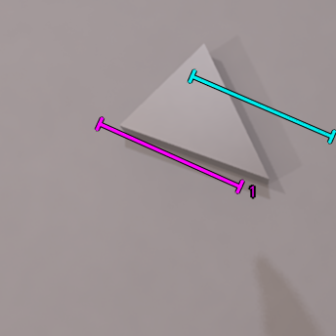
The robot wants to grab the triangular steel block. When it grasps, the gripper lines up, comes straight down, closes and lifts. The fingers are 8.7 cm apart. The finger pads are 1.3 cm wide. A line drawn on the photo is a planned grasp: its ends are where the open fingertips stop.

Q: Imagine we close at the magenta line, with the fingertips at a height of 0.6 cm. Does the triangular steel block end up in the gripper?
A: No.
